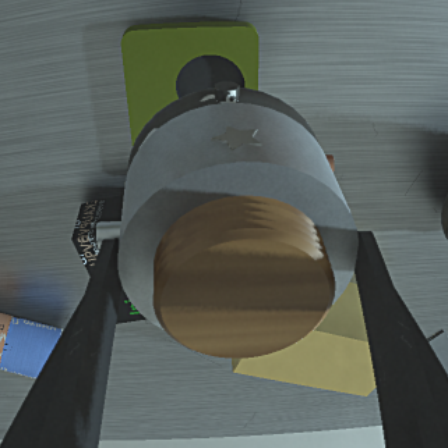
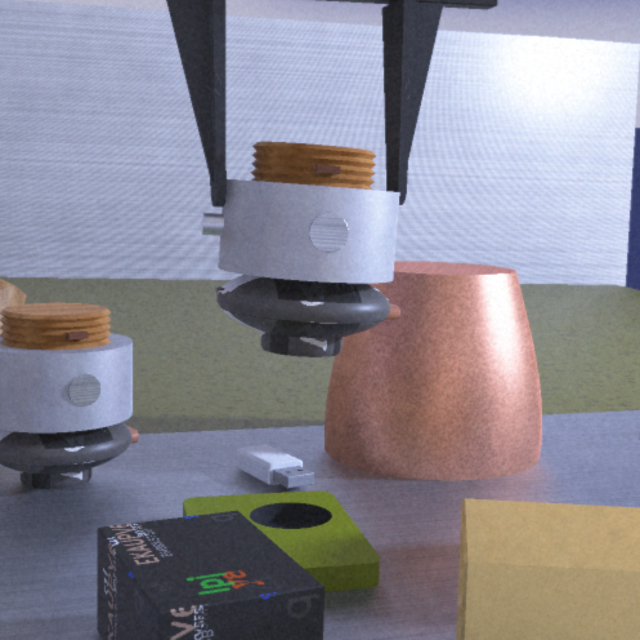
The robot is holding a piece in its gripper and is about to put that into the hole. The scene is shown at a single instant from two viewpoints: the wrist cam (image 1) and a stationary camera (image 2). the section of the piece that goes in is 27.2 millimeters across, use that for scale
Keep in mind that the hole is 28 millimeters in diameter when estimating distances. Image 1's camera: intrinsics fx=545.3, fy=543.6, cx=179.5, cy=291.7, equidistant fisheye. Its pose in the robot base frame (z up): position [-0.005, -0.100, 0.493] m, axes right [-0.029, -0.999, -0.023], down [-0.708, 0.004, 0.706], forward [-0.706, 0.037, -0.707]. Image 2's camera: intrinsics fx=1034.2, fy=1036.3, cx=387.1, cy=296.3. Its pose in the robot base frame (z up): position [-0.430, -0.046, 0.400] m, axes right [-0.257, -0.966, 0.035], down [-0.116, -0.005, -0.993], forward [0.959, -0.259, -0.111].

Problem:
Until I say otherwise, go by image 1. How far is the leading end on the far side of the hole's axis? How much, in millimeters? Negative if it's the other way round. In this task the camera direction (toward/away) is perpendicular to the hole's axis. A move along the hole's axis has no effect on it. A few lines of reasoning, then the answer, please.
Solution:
Image 1: leading end at [221, 151], hole at [210, 86]
Image 2: leading end at [300, 350], hole at [290, 515]
Let g be the gap along the axis, d the offset away from image 1's camera, and s the offset to the right in image 1
s ≈ 2.4 mm
In image 1 it looks 20.8 mm out along the axis: 0.4 g + 0.92 d - 0.01 s = 20.8
In image 2 it looks 53.9 mm out along the axis: 0.95 g - 0.31 d + 0.08 s = 53.9
Solving: g = 56.0 mm, d = -1.7 mm
Answer: -1.7
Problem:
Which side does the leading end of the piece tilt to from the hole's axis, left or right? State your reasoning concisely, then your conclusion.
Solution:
Leading end at [221, 151]
50 mm back along its center line: [238, 253]
If it were straight, that would be at [229, 254]
The difference has a component of 9.2 px right
At about 4.09 px/mm, that's 9.2 / 4.09 = 2.2 mm
Its tail end leans asin(2.2 / 50) = 3° that way, so its leading end points left
Answer: left
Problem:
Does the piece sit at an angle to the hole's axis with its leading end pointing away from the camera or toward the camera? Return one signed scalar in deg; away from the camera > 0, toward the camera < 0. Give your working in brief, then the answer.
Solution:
If it were straight, the piece would be seen about 30° from end-on
It's seen about 30° from end-on
Its tail end leans 30 - 30 = 0°
Answer: 0
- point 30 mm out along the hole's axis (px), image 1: [212, 119]
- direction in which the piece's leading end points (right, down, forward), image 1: [-0.02, -0.70, 0.71]
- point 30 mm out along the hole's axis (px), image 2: [293, 428]
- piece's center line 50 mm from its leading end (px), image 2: [311, 201]
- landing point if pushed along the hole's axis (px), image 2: [296, 513]
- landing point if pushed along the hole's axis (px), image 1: [215, 82]
